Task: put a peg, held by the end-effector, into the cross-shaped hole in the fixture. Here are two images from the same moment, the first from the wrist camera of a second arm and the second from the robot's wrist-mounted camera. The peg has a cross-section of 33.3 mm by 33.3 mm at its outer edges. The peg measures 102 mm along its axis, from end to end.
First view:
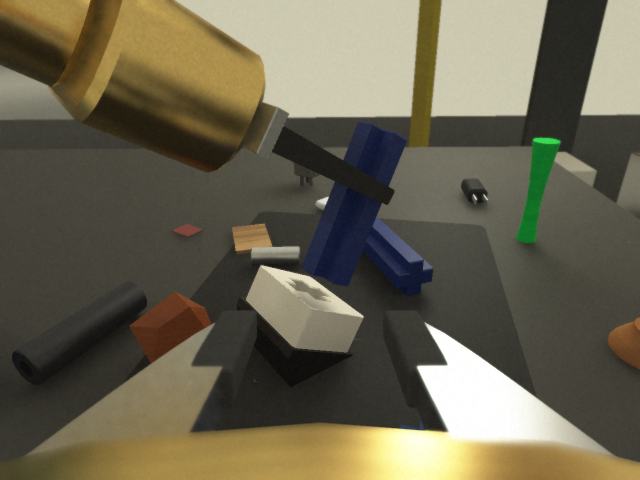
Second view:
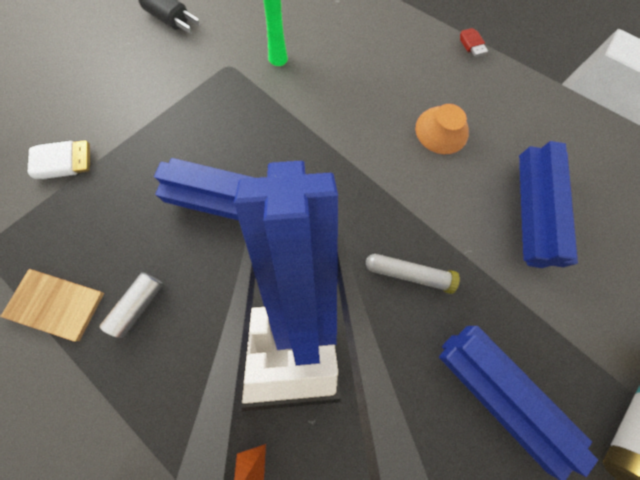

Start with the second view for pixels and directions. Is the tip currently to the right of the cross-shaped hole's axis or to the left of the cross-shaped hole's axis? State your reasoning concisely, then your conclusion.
Tip at (306, 337), cross-shaped hole at (277, 341)
Gap along the axis ≈ 17.3 mm
Pushed straight in, it lands at (307, 352)
Its miss has a component of 28.3 px right
Scale that way ≈ 1.62 px/mm
Offset = 28.3 / 1.62 = 17.5 mm
=> right

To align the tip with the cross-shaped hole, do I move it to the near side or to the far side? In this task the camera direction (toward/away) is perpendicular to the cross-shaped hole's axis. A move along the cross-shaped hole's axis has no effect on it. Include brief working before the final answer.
The second view: tip at (306, 337), cross-shaped hole at (277, 341)
The first view: tip at (325, 276), cross-shaped hole at (309, 289)
Let g be the gap along the axis, d the offset away from the second view's camera, and s the offset to the right in the second view
s ≈ 17.5 mm
In the second view it looks -2.0 mm out along the axis: 0.51 g + 0.86 d - 0.07 s = -2.0
In the first view it looks 12.2 mm out along the axis: 0.97 g + 0.18 d - 0.15 s = 12.2
Solving: g = 17.4 mm, d = -11.2 mm
=> far side

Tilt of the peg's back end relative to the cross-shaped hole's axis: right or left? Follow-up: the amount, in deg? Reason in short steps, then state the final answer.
Tip at (306, 337)
50 mm back along its center line: (299, 282)
If it were straight, that would be at (303, 280)
The difference has a component of 4.4 px left
At about 2.19 px/mm, that's 4.4 / 2.19 = 2.0 mm
Its back end leans asin(2.0 / 50) = 2° that way, so its tip points right
=> left, 2 degrees

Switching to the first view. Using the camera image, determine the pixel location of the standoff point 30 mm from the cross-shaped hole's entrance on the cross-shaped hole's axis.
(326, 251)

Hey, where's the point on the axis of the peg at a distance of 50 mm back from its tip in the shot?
(352, 206)

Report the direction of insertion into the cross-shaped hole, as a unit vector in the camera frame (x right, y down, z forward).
[-0.40, 0.91, 0.12]

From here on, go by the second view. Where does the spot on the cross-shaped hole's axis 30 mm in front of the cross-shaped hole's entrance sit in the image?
(272, 313)

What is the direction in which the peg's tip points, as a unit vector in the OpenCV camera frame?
[0.03, 0.71, 0.71]

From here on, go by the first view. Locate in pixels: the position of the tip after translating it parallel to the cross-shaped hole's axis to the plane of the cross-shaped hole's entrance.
(314, 299)

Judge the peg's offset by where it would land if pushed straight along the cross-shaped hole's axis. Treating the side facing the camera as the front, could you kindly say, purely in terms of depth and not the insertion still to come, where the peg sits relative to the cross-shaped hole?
In front of it

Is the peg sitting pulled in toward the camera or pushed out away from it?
Pulled in toward the camera, 19.7 mm.
